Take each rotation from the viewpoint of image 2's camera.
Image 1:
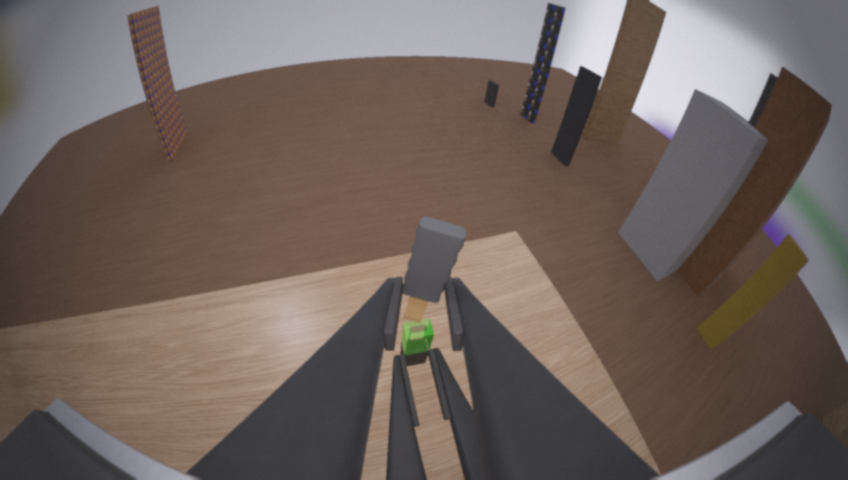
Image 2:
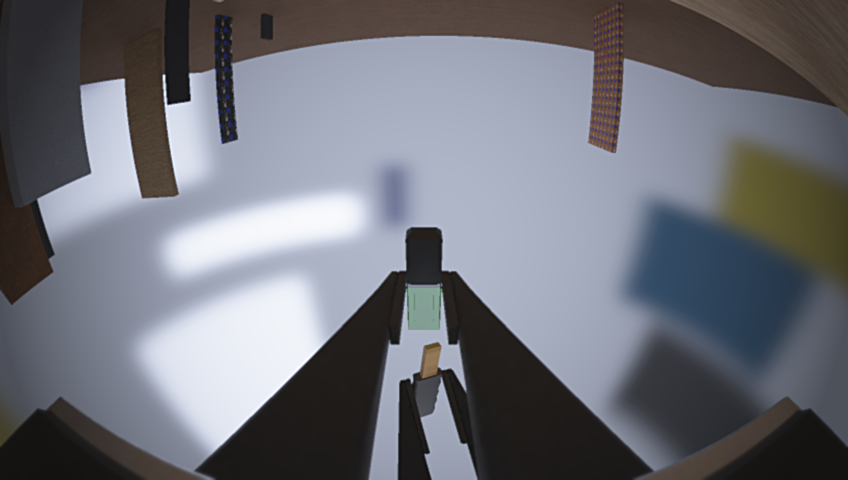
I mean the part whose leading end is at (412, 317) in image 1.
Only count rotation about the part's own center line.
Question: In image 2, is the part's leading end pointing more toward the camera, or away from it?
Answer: toward

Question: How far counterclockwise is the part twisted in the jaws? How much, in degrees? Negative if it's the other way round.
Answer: 12
